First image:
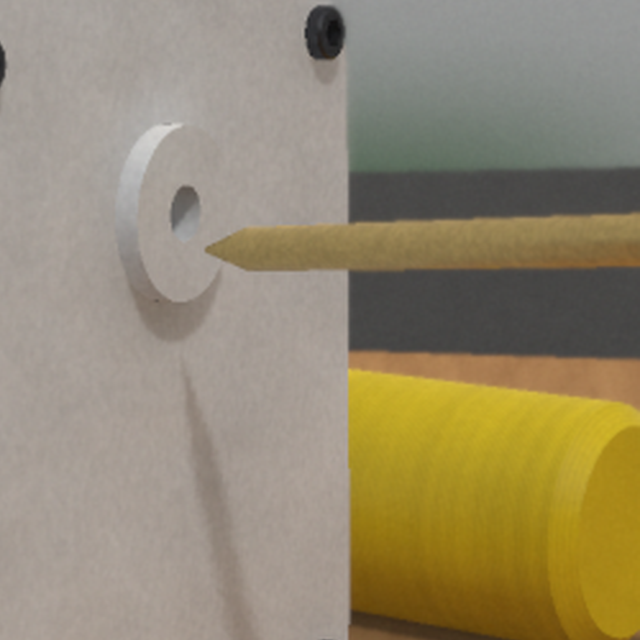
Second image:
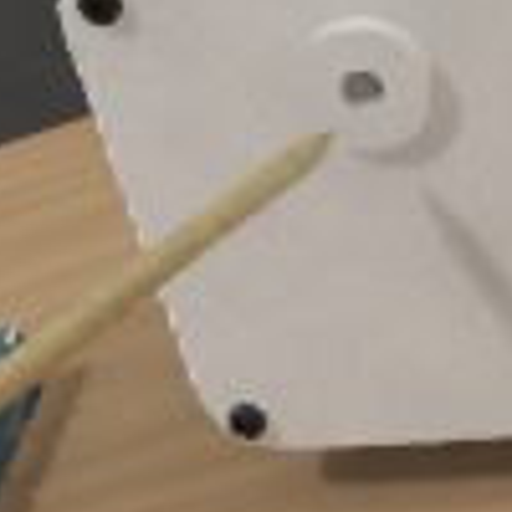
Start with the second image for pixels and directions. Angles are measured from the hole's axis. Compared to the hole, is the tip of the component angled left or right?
Right.
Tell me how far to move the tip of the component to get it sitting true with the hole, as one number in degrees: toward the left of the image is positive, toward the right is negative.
18.7°
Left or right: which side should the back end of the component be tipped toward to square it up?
Right
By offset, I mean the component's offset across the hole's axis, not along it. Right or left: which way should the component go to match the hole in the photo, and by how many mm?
Right, 1 mm
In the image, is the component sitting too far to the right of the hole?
No
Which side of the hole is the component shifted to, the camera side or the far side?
The far side, 3 mm.
